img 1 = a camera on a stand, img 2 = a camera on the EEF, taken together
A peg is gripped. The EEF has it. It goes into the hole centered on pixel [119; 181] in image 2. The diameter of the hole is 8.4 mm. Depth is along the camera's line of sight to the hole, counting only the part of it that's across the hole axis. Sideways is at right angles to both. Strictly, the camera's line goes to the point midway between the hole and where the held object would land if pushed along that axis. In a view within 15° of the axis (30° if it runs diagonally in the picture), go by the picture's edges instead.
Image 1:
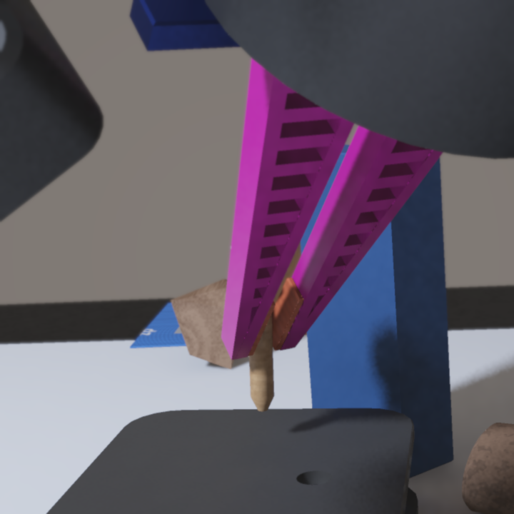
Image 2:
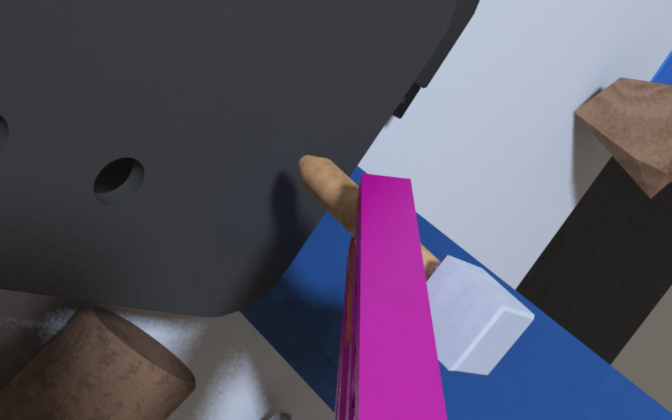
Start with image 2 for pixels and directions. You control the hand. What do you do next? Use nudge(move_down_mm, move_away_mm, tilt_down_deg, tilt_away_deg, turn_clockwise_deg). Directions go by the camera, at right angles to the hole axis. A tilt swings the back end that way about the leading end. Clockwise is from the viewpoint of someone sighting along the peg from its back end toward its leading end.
nudge(21.9, -18.4, -3, 1, 0)
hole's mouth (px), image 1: (314,477)
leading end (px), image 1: (262,409)
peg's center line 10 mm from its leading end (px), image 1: (261,372)
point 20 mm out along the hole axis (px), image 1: (308,396)
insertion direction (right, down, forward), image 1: [0.08, 0.98, 0.18]
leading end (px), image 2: (304,161)
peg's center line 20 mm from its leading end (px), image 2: (380,234)
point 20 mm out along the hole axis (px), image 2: (191,258)
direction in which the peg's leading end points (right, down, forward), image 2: [-0.59, -0.57, 0.57]
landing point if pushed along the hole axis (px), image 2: (273,135)
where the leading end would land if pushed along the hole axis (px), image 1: (265,441)
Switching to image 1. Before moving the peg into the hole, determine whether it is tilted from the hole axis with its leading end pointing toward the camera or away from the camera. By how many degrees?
2 degrees away
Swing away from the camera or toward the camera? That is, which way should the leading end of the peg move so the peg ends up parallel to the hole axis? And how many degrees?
2 degrees toward
